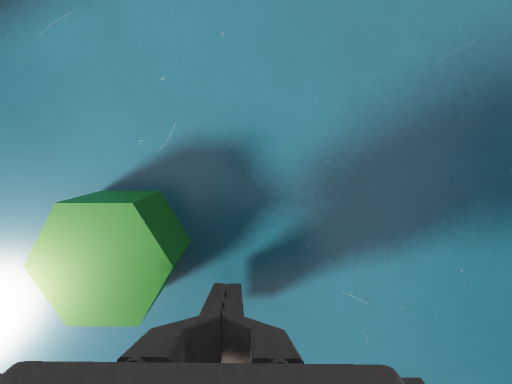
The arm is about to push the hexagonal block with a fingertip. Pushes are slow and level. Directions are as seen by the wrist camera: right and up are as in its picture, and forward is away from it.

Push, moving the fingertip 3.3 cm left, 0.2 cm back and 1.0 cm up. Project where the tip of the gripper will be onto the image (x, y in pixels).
(147, 281)

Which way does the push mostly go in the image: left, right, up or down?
left

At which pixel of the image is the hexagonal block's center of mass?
(118, 251)

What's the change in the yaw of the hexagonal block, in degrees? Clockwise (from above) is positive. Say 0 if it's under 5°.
10

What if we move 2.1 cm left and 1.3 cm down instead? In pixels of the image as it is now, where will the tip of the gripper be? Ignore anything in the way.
(177, 335)

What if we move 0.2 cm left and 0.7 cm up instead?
(221, 287)
